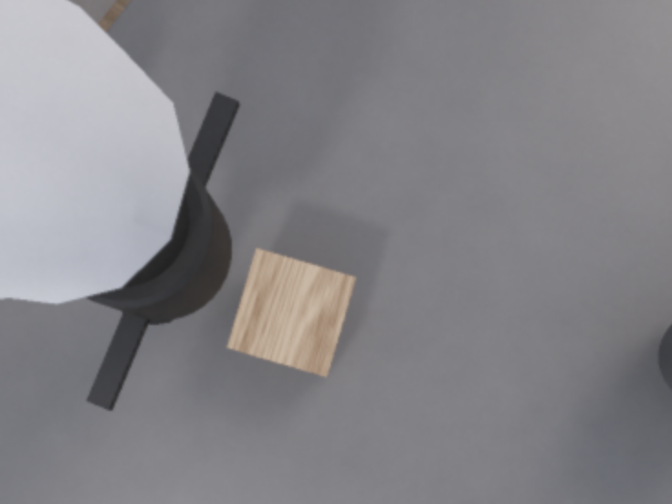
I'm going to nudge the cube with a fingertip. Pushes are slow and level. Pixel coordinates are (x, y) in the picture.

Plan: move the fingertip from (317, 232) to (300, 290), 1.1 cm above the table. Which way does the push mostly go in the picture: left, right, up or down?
down

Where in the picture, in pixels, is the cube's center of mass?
(293, 316)

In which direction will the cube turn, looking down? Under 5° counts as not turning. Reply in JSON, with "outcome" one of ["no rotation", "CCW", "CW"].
{"outcome": "no rotation"}
